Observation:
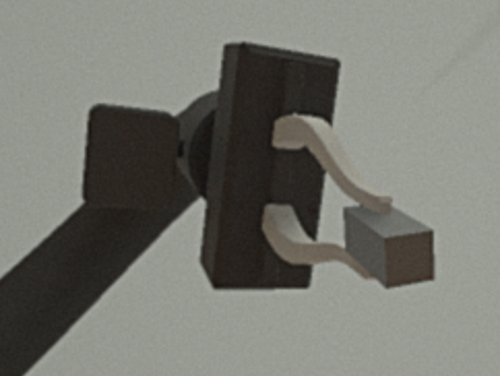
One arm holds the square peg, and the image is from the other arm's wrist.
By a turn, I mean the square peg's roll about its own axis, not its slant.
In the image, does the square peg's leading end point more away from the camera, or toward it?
Toward
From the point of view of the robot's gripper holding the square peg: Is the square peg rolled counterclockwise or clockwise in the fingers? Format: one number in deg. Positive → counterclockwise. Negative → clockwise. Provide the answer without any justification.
-11
